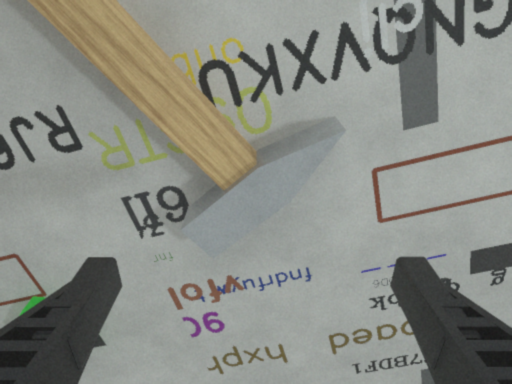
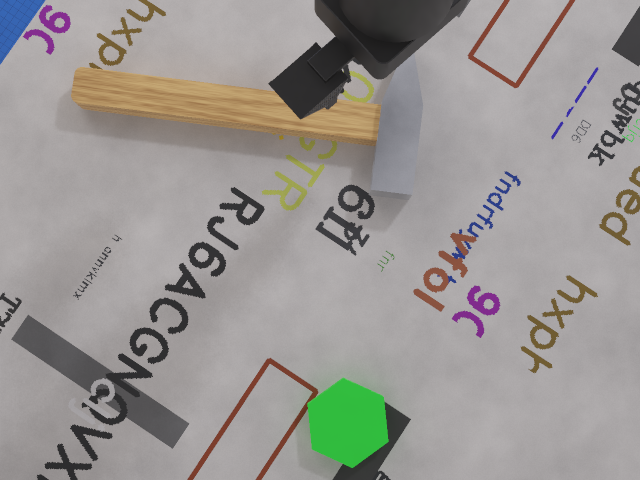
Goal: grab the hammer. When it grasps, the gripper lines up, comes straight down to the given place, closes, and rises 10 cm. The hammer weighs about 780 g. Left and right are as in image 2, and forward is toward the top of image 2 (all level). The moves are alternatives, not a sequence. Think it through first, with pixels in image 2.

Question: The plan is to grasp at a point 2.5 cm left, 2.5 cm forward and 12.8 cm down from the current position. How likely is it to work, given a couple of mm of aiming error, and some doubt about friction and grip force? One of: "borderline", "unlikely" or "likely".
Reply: Open fingertips: (296, 102) and (377, 32)
Their height above the table: 0.7 cm
Way in: a finger hits the hammer at (292, 110).
Answer: unlikely

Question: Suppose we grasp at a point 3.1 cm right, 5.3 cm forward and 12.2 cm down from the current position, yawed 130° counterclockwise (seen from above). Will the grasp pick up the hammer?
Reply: Open fingertips: (356, 21) and (464, 36)
Their height above the table: 1.4 cm
Way in: clear.
Between the pads: nothing. They close 0.5 cm to the side of it.
Answer: No.
